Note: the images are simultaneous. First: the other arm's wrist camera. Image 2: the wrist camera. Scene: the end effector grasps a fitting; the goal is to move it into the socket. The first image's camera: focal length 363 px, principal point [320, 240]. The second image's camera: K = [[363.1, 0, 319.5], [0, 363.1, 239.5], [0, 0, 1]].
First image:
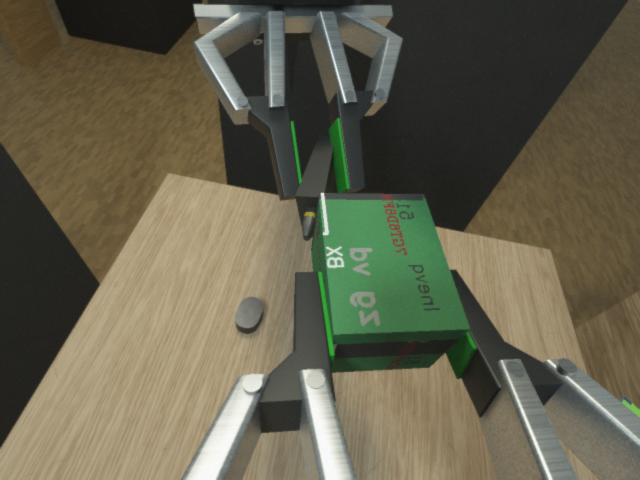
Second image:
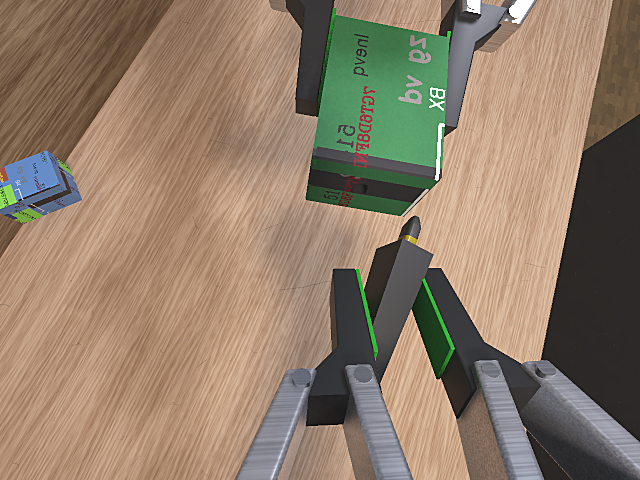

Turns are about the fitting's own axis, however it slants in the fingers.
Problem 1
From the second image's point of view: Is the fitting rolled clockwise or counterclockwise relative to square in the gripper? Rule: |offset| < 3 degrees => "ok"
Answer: clockwise
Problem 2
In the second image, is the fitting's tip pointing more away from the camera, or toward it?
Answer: away
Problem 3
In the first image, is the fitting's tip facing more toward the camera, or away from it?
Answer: toward
